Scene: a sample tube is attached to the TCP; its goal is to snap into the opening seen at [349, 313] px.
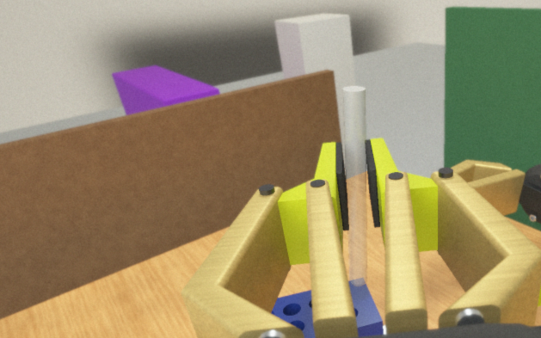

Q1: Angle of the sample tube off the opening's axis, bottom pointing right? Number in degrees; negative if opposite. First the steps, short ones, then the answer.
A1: Bottom at (358, 284)
50 mm back along its center line: (356, 185)
If it were straight, that would be at (347, 186)
The difference has a component of 8.6 px right
At about 2.5 px/mm, that's 8.6 / 2.5 = 3.4 mm
Its tail end leans asin(3.4 / 50) = 4° that way, so its bottom points left
Answer: -4
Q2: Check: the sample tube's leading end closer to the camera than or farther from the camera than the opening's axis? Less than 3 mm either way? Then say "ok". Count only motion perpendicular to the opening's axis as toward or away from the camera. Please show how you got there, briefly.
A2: Bottom at (358, 284), opening at (349, 313)
Gap along the axis ≈ 17.6 mm
Pushed straight in, it lands at (361, 313)
Its miss has a component of 1.9 px closer to the camera
Scale that way ≈ 1.44 px/mm
Offset = 1.9 / 1.44 = 1.3 mm
Answer: ok
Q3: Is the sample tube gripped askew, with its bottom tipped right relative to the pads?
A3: No
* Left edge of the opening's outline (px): (339, 314)
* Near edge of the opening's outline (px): (349, 319)
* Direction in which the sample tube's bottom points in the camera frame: [0.00, 0.87, 0.49]
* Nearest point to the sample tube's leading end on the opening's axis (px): (345, 284)
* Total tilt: 4 degrees
